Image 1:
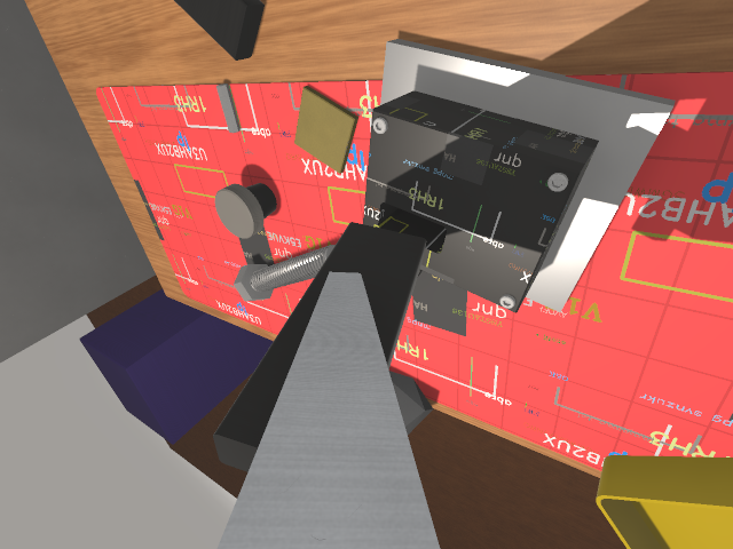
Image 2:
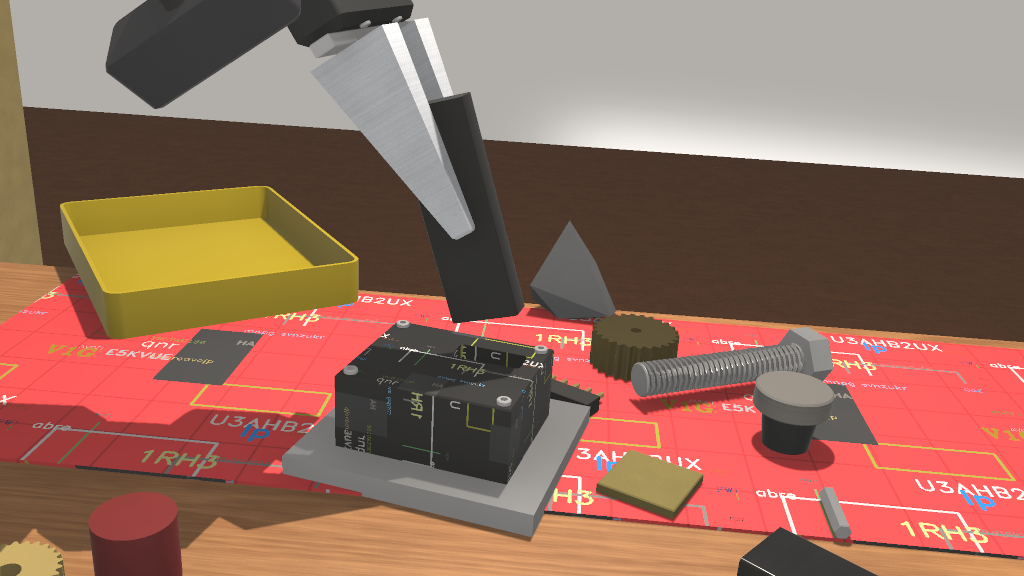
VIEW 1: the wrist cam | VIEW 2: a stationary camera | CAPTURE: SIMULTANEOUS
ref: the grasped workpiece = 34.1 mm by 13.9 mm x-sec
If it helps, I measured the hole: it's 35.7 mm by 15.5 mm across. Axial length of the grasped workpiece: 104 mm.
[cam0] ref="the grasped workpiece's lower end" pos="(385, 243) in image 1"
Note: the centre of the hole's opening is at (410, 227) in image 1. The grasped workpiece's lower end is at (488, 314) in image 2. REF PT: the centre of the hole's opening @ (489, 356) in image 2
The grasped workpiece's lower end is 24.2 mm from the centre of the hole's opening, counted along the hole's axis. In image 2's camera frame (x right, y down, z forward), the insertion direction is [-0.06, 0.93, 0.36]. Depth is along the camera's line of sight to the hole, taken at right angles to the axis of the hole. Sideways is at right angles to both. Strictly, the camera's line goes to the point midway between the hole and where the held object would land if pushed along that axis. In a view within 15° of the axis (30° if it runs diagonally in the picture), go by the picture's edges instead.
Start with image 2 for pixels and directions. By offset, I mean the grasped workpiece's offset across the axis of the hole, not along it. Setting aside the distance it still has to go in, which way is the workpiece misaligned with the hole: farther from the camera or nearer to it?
Nearer
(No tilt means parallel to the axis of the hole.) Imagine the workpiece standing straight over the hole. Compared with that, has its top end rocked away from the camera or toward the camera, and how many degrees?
Away from the camera, 3 degrees.
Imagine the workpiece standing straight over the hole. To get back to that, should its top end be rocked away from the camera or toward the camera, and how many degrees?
Toward the camera, 3 degrees.
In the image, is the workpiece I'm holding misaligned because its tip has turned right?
Yes
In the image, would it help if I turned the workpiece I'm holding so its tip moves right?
No
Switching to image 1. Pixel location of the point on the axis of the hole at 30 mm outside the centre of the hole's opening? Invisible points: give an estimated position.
(377, 257)
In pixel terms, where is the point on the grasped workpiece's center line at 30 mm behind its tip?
(366, 284)
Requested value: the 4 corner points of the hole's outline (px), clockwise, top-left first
(380, 201), (447, 227), (440, 255), (377, 227)
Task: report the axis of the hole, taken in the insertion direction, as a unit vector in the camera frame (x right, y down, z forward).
[0.55, -0.51, 0.66]
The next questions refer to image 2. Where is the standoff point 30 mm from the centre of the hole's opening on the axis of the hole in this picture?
(492, 300)
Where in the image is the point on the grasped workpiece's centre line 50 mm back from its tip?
(462, 215)
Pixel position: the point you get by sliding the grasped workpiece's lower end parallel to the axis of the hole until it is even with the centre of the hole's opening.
(486, 359)
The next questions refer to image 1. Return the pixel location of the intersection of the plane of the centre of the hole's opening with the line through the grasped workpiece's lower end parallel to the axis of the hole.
(412, 220)
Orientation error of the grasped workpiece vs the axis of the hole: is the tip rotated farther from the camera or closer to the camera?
Farther
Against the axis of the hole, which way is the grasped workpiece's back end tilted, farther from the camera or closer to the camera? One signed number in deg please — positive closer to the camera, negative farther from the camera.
11
